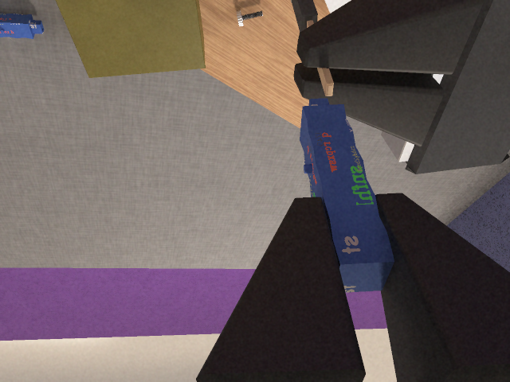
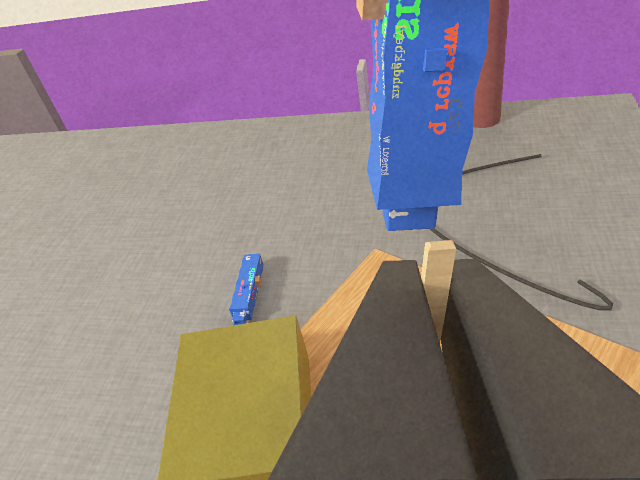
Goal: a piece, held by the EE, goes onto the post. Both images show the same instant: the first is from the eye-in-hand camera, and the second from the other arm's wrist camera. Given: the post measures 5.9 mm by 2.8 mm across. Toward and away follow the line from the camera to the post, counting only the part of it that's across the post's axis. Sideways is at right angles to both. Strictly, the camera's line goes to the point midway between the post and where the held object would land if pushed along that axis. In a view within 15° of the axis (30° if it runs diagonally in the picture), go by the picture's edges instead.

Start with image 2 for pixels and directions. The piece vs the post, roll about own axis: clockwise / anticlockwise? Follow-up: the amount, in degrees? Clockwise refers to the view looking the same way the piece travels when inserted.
2° clockwise

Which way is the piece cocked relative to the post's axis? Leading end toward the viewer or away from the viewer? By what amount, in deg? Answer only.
0°

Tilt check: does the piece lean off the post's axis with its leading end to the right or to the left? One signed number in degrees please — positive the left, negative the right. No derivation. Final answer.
0

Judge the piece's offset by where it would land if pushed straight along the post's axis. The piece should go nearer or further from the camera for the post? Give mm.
Nearer, 3 mm.

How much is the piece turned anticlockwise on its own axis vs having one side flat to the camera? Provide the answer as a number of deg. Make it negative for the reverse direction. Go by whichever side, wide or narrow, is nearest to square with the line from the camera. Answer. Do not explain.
14
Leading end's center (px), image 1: (317, 108)
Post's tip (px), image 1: (329, 90)
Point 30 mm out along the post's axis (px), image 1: (345, 141)
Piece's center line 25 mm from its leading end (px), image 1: (328, 151)
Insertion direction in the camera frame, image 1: [-0.05, -0.73, 0.68]
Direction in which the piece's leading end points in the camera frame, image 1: [-0.05, -0.73, 0.68]
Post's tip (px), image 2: (440, 243)
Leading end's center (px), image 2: (408, 220)
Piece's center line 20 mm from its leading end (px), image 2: (416, 136)
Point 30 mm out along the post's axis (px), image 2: (460, 110)
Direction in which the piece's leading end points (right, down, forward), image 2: [0.04, 0.79, 0.61]
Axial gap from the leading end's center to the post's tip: 3 mm
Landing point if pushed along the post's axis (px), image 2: (407, 231)
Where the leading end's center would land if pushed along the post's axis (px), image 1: (316, 104)

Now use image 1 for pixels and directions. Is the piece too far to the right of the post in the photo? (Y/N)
N

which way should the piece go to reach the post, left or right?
right
